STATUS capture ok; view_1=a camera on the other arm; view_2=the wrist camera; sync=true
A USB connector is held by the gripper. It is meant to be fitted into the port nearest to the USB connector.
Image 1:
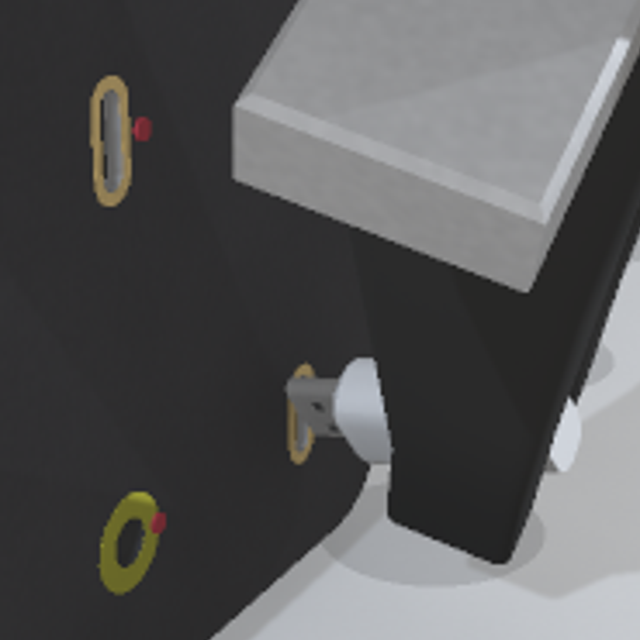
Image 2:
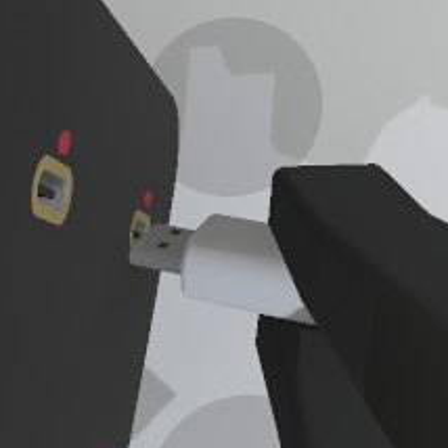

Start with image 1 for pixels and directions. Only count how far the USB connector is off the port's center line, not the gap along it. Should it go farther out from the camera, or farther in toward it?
Farther out from the camera, 1.7 mm.
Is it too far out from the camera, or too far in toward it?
Too far in toward the camera, 1.7 mm.
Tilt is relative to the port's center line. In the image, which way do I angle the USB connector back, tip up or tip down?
Tip up
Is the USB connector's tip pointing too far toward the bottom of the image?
Yes
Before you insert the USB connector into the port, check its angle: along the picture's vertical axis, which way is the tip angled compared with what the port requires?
Down
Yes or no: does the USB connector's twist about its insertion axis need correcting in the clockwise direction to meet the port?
Yes
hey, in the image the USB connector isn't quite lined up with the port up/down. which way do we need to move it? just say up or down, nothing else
down
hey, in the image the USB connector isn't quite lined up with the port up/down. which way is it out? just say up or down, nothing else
up
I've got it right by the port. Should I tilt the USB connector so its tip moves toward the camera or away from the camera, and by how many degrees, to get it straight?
Tip toward the camera, 8°
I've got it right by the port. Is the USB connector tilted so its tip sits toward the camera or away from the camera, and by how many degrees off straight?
Tip away from the camera, 8°
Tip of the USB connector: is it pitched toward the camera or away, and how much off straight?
Away, 8°
